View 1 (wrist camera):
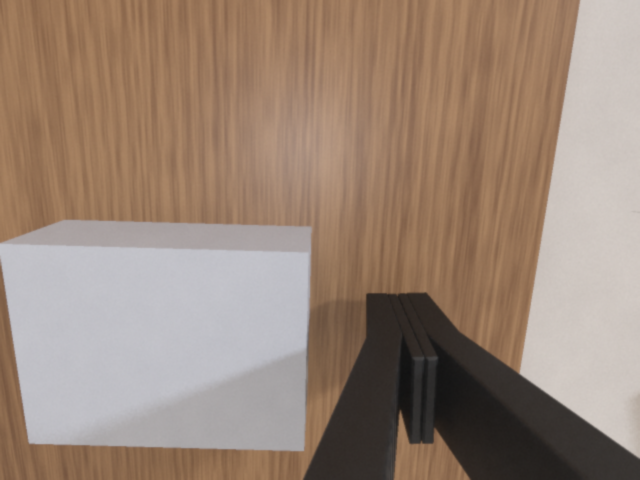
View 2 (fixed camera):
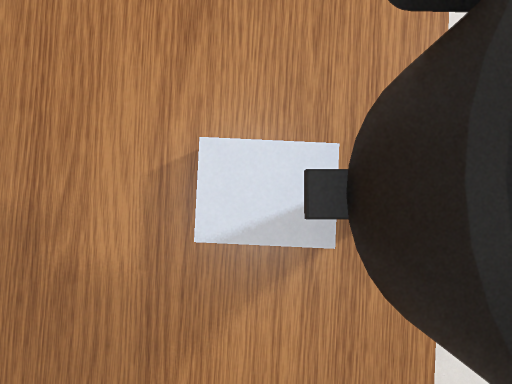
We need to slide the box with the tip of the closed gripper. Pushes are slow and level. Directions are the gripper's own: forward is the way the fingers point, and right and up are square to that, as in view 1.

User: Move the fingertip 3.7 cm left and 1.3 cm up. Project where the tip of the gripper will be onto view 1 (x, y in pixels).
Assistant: [260, 285]

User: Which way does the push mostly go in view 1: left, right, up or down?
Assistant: left

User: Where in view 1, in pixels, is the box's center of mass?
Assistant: [177, 329]

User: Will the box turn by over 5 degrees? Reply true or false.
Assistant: true
